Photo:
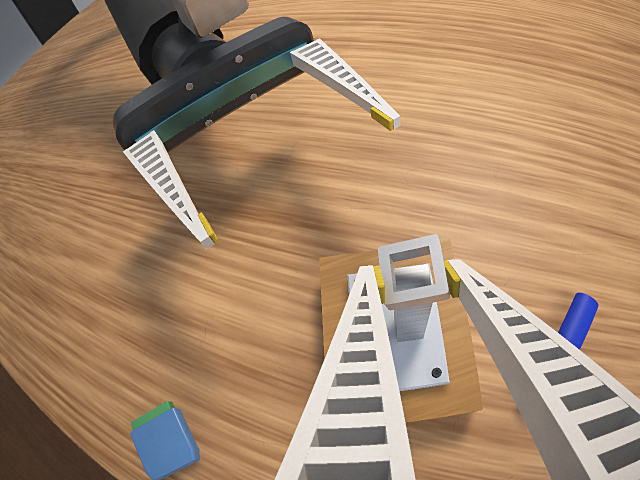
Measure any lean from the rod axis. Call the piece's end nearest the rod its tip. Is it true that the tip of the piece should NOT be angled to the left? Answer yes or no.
no

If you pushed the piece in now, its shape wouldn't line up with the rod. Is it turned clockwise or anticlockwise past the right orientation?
It's turned clockwise past it.
